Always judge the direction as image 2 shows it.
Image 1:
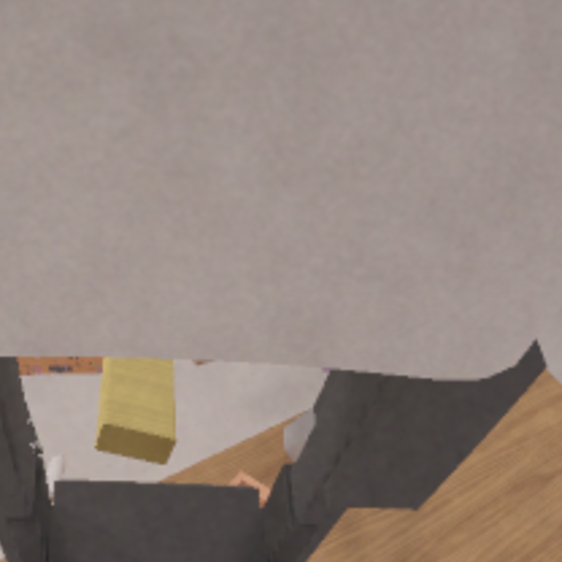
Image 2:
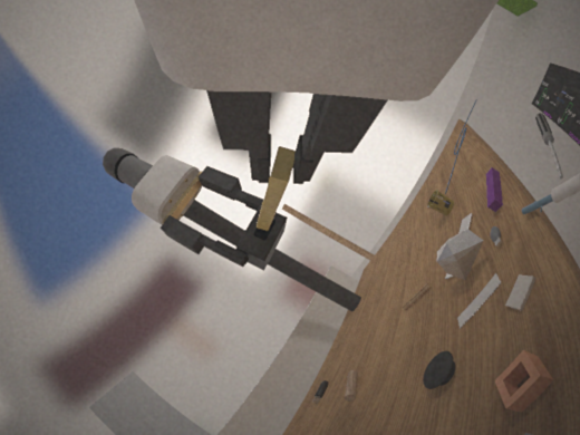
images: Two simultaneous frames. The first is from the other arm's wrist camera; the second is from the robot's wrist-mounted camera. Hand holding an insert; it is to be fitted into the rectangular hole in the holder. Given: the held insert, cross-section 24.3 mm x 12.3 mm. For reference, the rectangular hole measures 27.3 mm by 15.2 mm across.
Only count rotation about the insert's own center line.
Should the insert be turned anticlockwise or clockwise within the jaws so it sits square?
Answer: anticlockwise

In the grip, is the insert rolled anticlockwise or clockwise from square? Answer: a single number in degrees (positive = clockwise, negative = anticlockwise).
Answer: +13
